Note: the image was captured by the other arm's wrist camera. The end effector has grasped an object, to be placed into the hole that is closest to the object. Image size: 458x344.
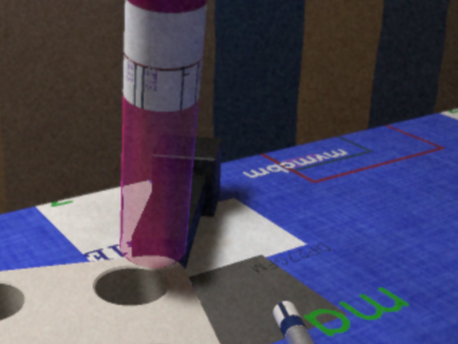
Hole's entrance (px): (131, 284)
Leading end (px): (152, 248)
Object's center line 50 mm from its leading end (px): (159, 120)
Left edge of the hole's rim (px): (94, 285)
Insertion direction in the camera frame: [-0.01, 0.92, 0.39]
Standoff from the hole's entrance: 11.3 mm
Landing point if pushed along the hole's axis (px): (152, 277)
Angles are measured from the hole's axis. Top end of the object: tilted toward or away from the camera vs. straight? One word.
toward
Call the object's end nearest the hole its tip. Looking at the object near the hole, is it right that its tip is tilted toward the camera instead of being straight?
No
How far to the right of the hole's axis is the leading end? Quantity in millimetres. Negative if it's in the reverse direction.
7.5
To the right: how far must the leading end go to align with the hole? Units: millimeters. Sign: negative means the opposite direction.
-7.5
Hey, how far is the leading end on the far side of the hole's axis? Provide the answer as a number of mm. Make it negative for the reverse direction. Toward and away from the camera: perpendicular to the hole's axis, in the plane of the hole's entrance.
4.6
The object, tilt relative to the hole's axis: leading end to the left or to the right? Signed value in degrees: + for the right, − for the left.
-2
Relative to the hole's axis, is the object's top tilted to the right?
Yes
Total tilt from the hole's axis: 11 degrees
